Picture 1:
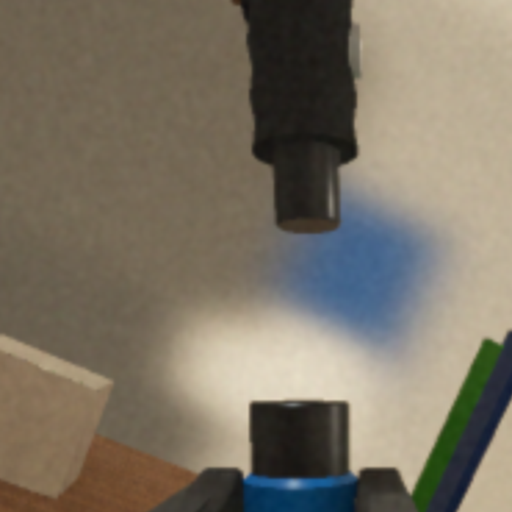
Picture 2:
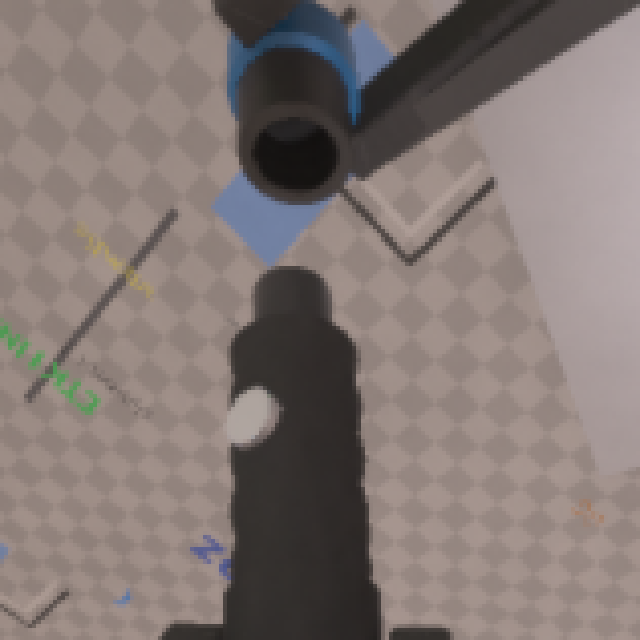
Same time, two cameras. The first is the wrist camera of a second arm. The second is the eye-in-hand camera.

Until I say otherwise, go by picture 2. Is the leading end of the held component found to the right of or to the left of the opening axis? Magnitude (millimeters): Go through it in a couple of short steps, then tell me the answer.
Tip at (292, 293), opening at (296, 158)
Gap along the axis ≈ 29.5 mm
Pushed straight in, it lands at (286, 149)
Its miss has a component of 10.1 px to the left
Scale that way ≈ 6.52 px/mm
Offset = 10.1 / 6.52 = 1.5 mm
So: left, 1.5 mm

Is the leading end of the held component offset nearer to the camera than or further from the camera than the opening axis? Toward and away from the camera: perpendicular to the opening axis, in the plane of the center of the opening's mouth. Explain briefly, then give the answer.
Picture 2: tip at (292, 293), opening at (296, 158)
Picture 1: tip at (308, 226), opening at (299, 401)
Let g be the gap along the axis, d the offset away from picture 2's camera, and s the offset to the right in picture 2
s ≈ -1.6 mm
In picture 2 it looks 17.0 mm out along the axis: 0.62 g + 0.79 d + 0.01 s = 17.0
In picture 1 it looks 29.5 mm out along the axis: 1.0 g + 0.03 d - 0.03 s = 29.5
Solving: g = 29.5 mm, d = -1.6 mm
So: nearer

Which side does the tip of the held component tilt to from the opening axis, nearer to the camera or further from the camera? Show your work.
Tip at (292, 293)
50 mm back along its center line: (302, 606)
If it were straight, that would be at (304, 600)
The difference has a component of 6.8 px further from the camera
At about 3.88 px/mm, that's 6.8 / 3.88 = 1.8 mm
Its back end leans asin(1.8 / 50) = 2° that way, so its tip points nearer to the camera
So: nearer
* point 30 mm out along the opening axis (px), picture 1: (295, 223)
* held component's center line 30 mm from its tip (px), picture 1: (301, 32)
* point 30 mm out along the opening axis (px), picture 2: (303, 304)
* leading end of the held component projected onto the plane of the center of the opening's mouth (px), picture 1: (311, 401)

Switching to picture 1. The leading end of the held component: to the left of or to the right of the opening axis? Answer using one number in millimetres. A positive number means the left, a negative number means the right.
-2.2

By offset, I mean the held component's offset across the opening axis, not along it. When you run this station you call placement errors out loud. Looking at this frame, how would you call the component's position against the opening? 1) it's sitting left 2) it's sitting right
2
